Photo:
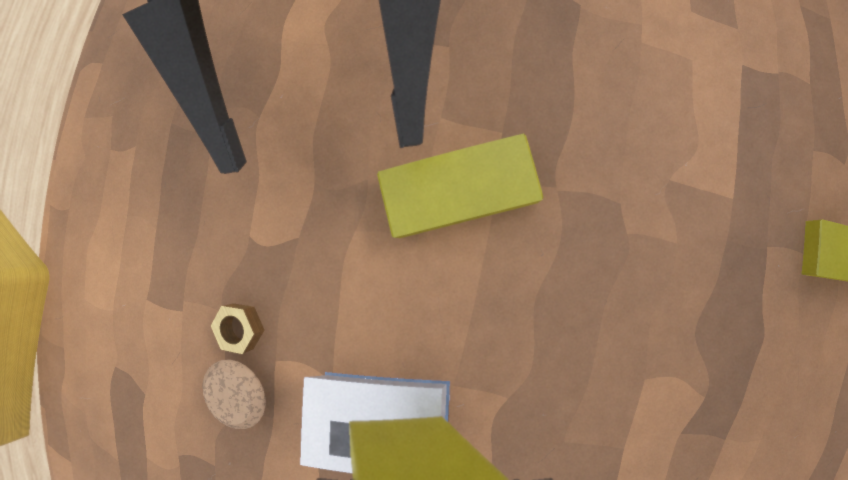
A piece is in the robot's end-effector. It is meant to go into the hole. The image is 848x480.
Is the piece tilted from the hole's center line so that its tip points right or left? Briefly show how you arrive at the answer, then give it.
Tip at (396, 439)
20 mm back along its center line: (409, 465)
If it were straight, that would be at (380, 455)
The difference has a component of 27.4 px right
At about 4.34 px/mm, that's 27.4 / 4.34 = 6.3 mm
Its tail end leans asin(6.3 / 20) = 18° that way, so its tip points left
So: left
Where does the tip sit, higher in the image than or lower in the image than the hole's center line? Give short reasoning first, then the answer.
Tip at (396, 439), hole at (364, 442)
Gap along the axis ≈ 31.3 mm
Pushed straight in, it lands at (412, 422)
Its miss has a component of 21.5 px up in the image
Scale that way ≈ 2.76 px/mm
Offset = 21.5 / 2.76 = 7.8 mm
So: higher
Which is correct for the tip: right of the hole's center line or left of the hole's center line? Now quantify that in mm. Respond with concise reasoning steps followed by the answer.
Tip at (396, 439), hole at (364, 442)
Gap along the axis ≈ 31.3 mm
Pushed straight in, it lands at (412, 422)
Its miss has a component of 48.4 px right
Scale that way ≈ 2.85 px/mm
Offset = 48.4 / 2.85 = 17.0 mm
So: right, 17.0 mm
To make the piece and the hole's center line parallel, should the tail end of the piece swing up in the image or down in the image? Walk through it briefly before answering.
Tip at (396, 439)
20 mm back along its center line: (409, 465)
If it were straight, that would be at (380, 455)
The difference has a component of 9.7 px down in the image
At about 4.1 px/mm, that's 9.7 / 4.1 = 2.4 mm
Its tail end leans asin(2.4 / 20) = 7° that way, so its tip points up in the image
So: up
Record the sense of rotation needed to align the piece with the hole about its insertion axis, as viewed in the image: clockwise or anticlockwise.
clockwise
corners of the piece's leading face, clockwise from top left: (352, 422), (438, 418), (439, 454), (353, 460)
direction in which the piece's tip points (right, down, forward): [-0.21, 0.15, 0.97]
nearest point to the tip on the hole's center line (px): (336, 462)
